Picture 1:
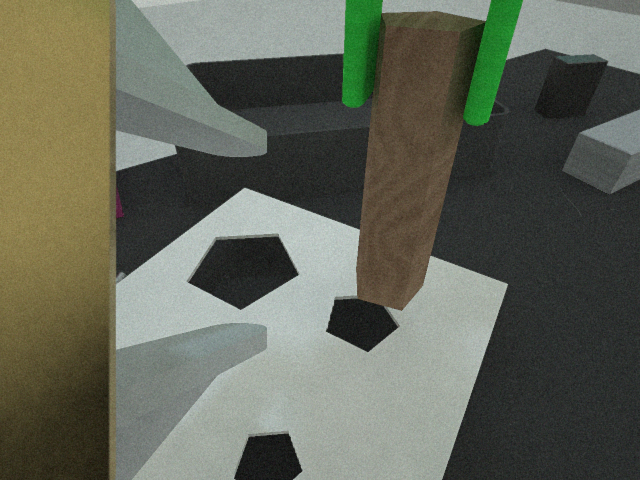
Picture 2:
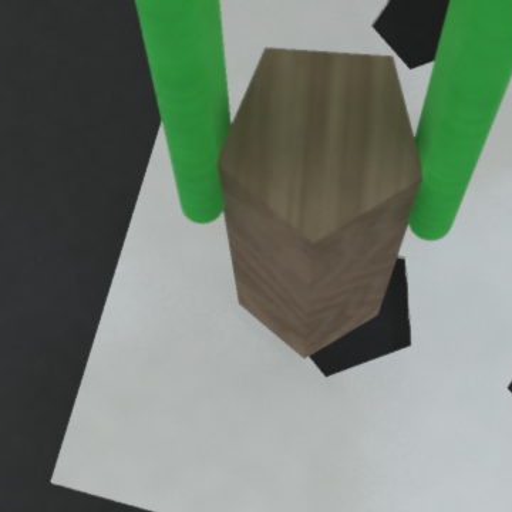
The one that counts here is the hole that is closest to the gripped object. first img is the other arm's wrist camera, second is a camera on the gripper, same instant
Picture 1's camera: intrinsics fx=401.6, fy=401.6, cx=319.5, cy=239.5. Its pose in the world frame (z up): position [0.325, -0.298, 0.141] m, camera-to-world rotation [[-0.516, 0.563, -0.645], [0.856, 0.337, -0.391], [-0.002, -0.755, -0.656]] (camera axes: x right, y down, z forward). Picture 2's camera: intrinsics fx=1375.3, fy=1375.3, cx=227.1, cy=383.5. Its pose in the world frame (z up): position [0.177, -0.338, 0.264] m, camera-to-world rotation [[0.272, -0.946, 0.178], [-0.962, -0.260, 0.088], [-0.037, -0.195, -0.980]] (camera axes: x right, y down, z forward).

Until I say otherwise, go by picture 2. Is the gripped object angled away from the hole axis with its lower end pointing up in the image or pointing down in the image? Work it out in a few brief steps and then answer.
Lower end at (309, 287)
50 mm back along its center line: (316, 205)
If it were straight, that would be at (318, 185)
The difference has a component of 18.8 px down in the image
At about 7.33 px/mm, that's 18.8 / 7.33 = 2.6 mm
Its upper end leans asin(2.6 / 50) = 3° that way, so its lower end points up in the image
Final answer: Up
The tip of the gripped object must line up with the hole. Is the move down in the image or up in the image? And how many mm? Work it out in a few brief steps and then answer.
Lower end at (309, 287), hole at (345, 303)
Gap along the axis ≈ 18.4 mm
Pushed straight in, it lands at (307, 314)
Its miss has a component of 10.2 px down in the image
Scale that way ≈ 5.42 px/mm
Offset = 10.2 / 5.42 = 1.9 mm
Final answer: Up, 1.9 mm
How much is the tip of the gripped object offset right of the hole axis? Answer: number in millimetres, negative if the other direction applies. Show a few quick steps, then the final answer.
Lower end at (309, 287), hole at (345, 303)
Gap along the axis ≈ 18.4 mm
Pushed straight in, it lands at (307, 314)
Its miss has a component of 38.4 px left
Scale that way ≈ 5.59 px/mm
Offset = 38.4 / 5.59 = 6.9 mm
Final answer: -6.9
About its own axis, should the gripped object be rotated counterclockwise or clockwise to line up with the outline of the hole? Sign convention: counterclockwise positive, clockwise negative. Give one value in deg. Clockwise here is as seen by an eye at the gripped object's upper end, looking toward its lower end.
-11
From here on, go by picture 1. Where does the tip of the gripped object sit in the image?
(386, 284)
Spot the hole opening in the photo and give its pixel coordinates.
(361, 319)
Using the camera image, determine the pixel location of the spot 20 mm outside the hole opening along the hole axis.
(365, 280)
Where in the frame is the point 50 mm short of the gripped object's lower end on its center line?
(409, 142)
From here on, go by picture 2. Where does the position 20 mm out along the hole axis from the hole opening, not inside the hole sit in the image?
(351, 273)
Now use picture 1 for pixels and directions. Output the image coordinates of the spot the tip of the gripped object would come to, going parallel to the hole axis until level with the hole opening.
(380, 318)
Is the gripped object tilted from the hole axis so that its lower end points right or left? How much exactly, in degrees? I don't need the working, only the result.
0 degrees
